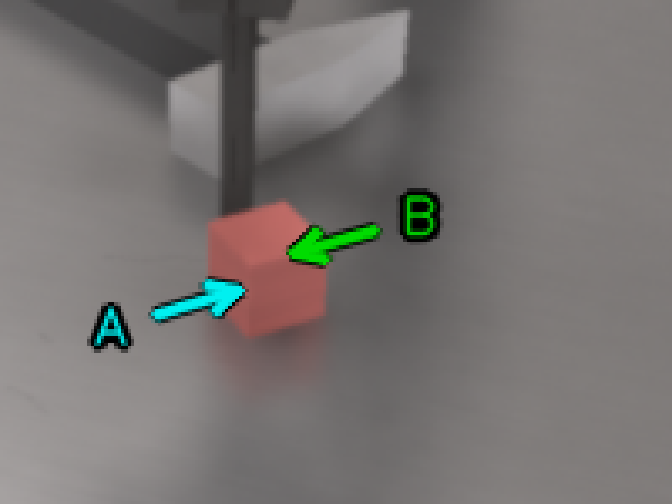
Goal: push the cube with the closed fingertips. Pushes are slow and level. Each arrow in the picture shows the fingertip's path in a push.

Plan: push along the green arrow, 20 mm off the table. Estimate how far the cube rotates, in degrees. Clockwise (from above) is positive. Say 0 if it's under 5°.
37
